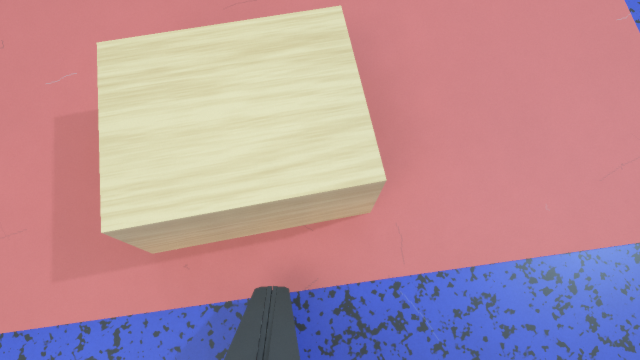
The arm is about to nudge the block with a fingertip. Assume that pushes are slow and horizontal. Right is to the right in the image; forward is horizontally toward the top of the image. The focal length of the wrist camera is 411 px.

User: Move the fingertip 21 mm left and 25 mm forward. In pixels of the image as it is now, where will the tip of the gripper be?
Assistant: [204, 203]

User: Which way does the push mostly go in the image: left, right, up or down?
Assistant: up

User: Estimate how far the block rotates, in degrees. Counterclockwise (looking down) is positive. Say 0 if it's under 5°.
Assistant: -14
